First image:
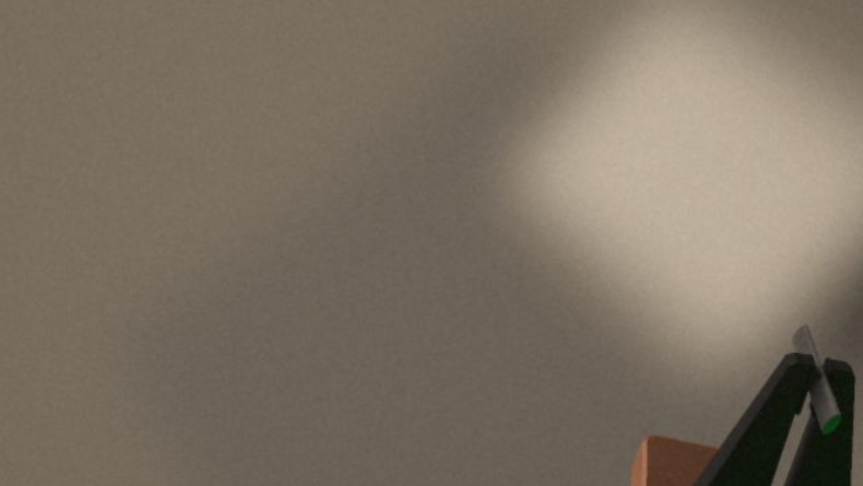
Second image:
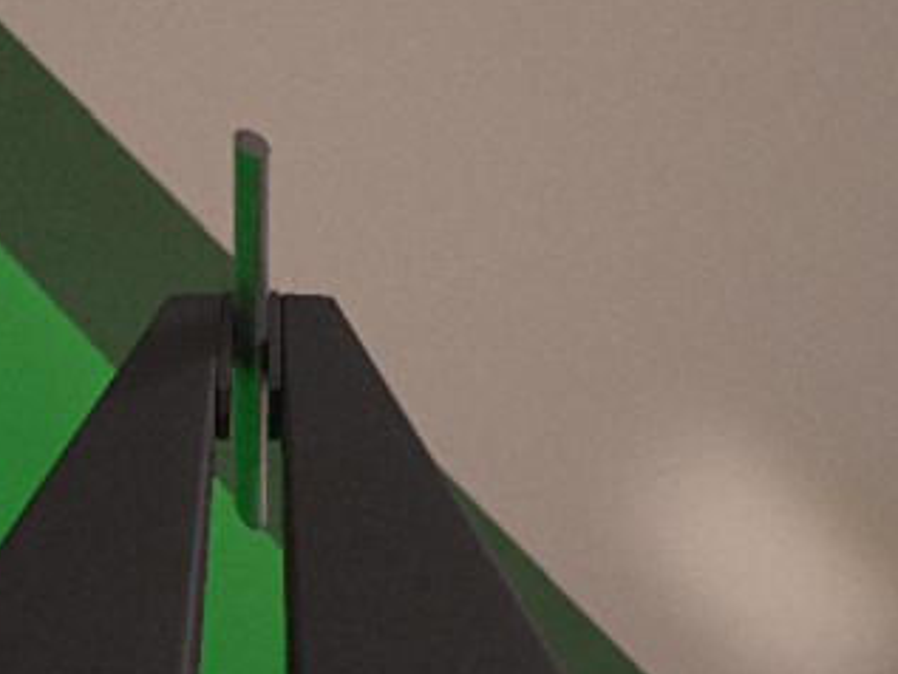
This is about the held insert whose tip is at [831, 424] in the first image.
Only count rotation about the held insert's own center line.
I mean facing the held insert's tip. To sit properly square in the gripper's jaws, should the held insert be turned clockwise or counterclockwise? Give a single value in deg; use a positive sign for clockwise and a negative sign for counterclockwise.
-15.2

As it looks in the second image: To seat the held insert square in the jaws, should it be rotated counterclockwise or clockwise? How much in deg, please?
15.2° clockwise

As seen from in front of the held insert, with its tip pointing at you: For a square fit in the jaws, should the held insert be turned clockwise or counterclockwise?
Counterclockwise
